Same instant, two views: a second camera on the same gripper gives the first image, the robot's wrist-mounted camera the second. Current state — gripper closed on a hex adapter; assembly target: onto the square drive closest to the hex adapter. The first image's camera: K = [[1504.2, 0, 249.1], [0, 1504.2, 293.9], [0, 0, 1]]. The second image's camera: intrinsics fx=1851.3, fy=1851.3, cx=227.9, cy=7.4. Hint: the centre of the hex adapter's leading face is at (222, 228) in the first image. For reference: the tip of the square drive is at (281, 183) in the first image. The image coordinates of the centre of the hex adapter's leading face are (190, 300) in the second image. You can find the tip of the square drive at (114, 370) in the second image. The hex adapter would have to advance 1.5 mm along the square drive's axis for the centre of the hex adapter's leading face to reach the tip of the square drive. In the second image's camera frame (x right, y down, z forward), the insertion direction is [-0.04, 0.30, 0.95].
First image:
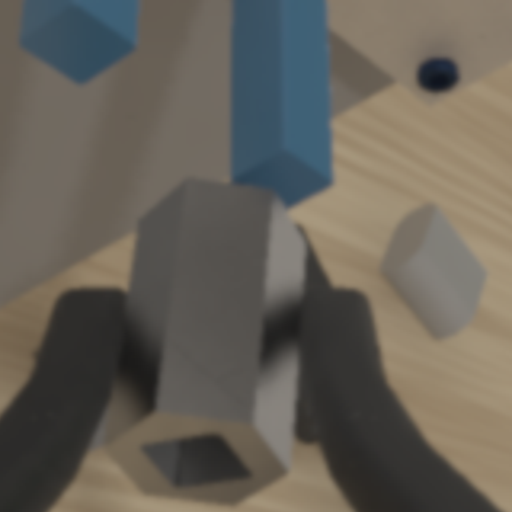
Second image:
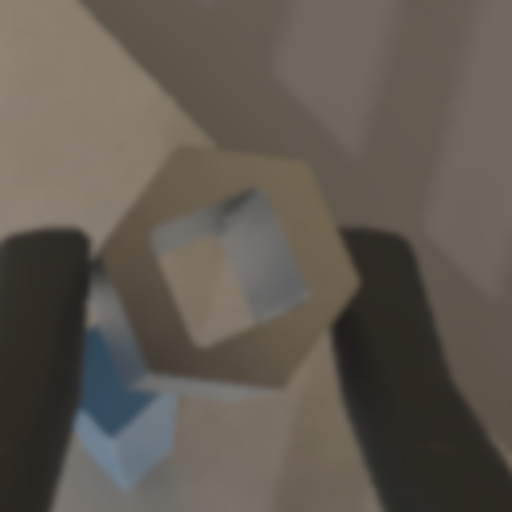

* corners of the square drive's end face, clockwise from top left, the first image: (227, 181), (285, 148), (336, 184), (278, 215)
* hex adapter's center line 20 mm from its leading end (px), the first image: (200, 430)
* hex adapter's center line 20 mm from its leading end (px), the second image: (224, 271)
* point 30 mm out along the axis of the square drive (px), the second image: (101, 300)
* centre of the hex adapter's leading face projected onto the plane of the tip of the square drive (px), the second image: (189, 303)
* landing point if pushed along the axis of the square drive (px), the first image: (222, 214)
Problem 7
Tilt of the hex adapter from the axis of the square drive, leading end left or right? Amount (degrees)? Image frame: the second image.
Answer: left, 4 deg
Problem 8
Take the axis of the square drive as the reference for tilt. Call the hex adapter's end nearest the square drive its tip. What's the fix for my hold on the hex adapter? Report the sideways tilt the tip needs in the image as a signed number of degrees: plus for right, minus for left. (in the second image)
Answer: 4°
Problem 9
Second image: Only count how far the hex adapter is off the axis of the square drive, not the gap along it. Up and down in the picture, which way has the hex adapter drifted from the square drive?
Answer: Up
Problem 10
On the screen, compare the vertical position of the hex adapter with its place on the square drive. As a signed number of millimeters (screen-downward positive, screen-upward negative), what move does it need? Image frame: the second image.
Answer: +4 mm
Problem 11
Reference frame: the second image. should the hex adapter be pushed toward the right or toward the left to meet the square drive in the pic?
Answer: toward the left
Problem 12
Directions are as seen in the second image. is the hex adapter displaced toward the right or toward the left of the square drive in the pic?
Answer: toward the right
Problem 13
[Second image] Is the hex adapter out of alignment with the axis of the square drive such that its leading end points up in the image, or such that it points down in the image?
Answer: up
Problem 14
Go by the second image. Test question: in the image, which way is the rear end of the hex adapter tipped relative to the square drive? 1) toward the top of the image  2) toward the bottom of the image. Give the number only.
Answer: 2
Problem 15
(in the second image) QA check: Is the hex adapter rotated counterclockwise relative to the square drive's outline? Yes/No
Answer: No
